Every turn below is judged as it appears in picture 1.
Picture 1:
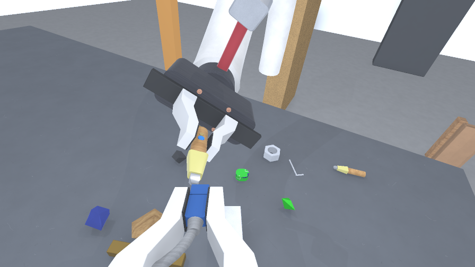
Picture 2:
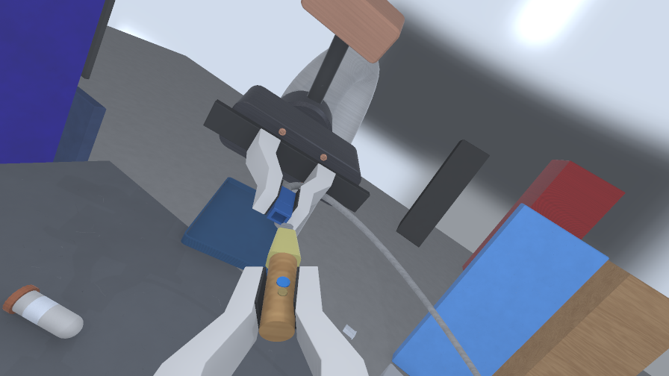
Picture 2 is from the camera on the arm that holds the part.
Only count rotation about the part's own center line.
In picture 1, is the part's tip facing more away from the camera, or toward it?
Toward
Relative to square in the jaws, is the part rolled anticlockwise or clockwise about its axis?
Anticlockwise
